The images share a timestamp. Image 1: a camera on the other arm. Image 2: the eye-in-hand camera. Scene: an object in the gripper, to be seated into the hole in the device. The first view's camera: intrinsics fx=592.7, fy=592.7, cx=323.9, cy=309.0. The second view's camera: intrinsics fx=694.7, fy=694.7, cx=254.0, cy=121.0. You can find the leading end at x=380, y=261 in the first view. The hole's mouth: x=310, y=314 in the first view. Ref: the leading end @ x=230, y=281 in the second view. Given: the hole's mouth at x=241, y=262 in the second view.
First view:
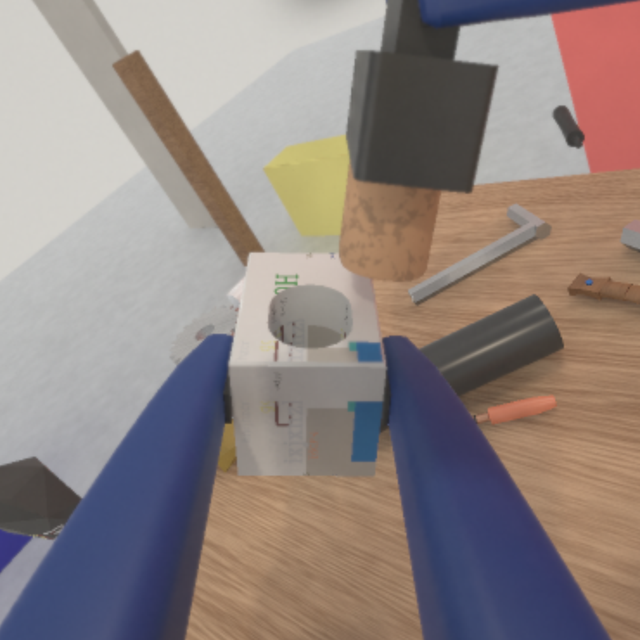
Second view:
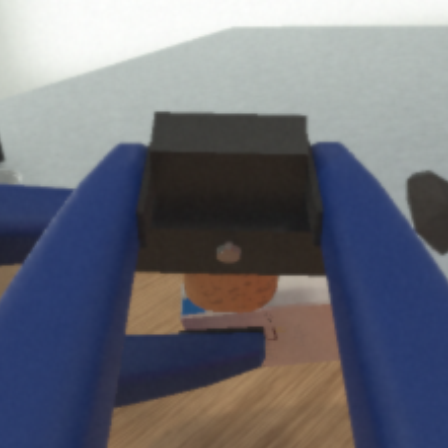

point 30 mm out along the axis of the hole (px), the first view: x=312, y=184
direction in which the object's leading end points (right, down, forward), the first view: [-0.11, 0.91, 0.40]
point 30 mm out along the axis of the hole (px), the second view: x=221, y=195
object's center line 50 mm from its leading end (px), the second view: x=230, y=160
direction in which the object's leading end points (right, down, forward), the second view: [-0.02, 0.65, 0.76]
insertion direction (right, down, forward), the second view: [0.16, 0.70, 0.70]
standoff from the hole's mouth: 1.38 cm
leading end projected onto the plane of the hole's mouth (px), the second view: x=240, y=309
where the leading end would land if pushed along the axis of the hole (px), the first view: x=375, y=316
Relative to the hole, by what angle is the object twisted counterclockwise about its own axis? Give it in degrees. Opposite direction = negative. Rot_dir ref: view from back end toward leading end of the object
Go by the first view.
-2
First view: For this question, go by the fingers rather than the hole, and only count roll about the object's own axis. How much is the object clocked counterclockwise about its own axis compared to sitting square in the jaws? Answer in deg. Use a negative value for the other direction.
-2
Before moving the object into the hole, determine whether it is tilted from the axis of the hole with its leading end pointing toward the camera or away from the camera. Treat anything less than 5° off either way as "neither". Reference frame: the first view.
toward
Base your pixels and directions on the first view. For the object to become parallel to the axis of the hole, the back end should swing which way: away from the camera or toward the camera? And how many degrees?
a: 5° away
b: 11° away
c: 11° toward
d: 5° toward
c
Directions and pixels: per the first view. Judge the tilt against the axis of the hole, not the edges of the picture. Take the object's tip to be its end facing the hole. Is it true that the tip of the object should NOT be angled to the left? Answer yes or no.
yes
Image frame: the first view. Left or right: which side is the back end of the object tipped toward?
Right
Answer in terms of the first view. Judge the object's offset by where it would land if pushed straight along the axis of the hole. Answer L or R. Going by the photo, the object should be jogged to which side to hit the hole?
L
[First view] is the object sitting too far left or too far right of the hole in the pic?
too far right
